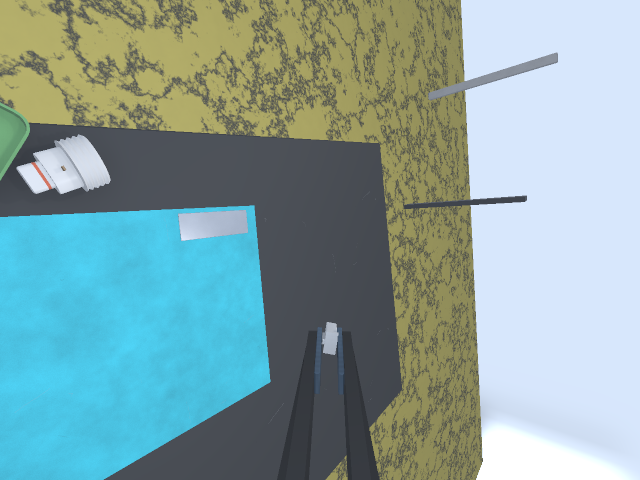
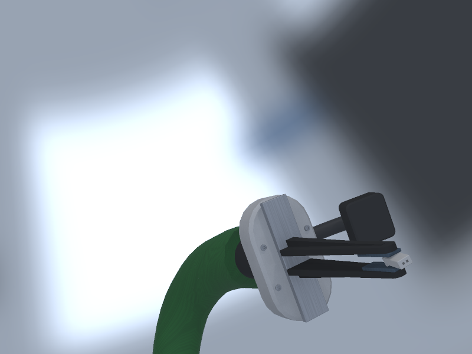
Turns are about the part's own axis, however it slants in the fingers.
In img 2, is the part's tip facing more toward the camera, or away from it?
Toward

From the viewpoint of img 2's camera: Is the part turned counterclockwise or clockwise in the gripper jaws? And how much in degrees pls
9 degrees counterclockwise

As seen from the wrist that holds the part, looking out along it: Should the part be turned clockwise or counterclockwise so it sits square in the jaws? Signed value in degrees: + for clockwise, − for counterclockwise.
-9

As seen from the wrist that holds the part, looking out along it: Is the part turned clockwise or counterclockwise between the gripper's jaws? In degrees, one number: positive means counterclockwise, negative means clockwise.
-9
